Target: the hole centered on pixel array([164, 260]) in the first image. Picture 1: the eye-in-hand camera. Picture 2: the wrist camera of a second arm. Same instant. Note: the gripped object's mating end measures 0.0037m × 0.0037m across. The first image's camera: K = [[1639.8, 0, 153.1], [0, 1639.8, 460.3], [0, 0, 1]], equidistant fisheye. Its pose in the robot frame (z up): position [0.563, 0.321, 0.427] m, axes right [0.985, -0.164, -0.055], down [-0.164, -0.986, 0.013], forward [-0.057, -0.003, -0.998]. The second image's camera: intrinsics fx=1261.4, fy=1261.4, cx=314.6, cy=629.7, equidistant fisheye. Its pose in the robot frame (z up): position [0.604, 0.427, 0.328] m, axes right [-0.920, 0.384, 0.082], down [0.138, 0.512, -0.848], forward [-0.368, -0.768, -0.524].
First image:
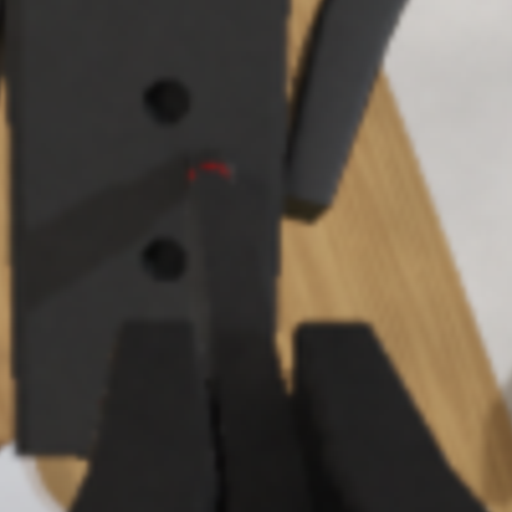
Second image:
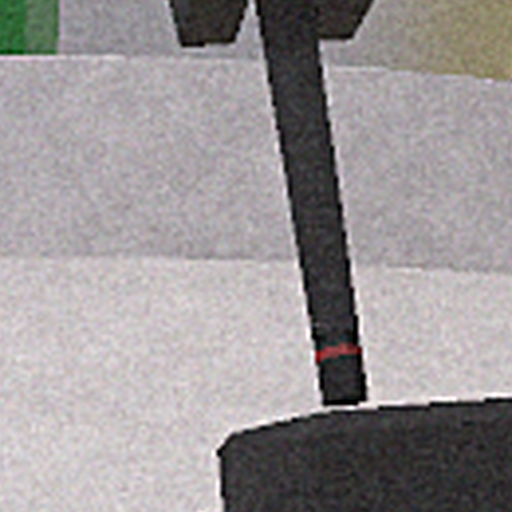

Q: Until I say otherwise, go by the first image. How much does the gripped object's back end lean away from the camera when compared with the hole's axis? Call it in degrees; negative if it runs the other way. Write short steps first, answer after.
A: Tip at [207, 166]
30 mm back along its center line: [234, 362]
If it were straight, that would be at [231, 288]
The difference has a component of 75.9 px further from the camera
At about 13.89 px/mm, that's 75.9 / 13.89 = 5.5 mm
Its back end leans asin(5.5 / 30) = 11° that way, so its tip points nearer to the camera
Final answer: 11
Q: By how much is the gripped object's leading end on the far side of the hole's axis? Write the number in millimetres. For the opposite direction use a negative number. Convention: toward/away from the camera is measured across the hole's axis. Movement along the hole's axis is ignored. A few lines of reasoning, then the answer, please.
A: The first image: tip at [207, 166], hole at [164, 260]
The second image: tip at [345, 402], hole at [362, 416]
Let g be the gap along the axis, d the offset away from the first image's camera, and s the offset to the right in the first image
s ≈ 4.7 mm
In the first image it looks -7.5 mm out along the axis: 0.33 g + 0.94 d - 0.05 s = -7.5
In the second image it looks 1.2 mm out along the axis: 1.0 g - 0.02 d + 0.01 s = 1.2
Solving: g = 1.0 mm, d = -8.1 mm
Final answer: -8.1
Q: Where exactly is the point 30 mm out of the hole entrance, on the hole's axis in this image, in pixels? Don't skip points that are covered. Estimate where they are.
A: [176, 402]
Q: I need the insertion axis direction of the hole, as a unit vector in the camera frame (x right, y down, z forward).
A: [-0.02, -0.44, 0.90]
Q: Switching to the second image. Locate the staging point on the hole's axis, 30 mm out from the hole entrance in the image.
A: [330, 79]
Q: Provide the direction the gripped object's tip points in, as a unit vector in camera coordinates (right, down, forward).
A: [0.14, 0.99, -0.04]
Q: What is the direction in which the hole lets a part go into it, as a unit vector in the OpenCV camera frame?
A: [0.09, 0.99, 0.14]
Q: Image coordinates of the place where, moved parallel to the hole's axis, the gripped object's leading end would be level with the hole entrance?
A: [346, 415]
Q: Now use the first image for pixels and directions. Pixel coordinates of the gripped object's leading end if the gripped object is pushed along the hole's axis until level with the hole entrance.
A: [207, 163]
